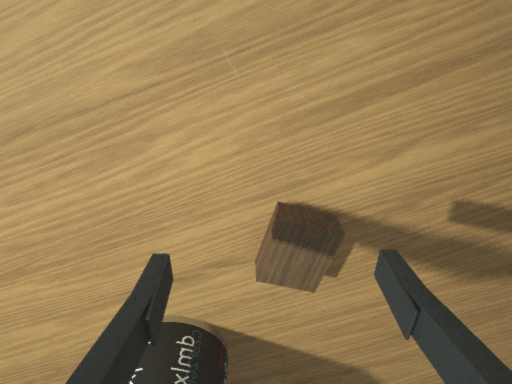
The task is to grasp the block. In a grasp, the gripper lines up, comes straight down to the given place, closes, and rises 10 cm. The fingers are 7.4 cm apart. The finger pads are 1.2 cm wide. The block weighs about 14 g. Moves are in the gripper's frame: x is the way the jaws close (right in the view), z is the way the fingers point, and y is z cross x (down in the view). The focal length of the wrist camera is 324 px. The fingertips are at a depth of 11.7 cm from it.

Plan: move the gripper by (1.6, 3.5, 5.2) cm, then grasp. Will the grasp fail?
No
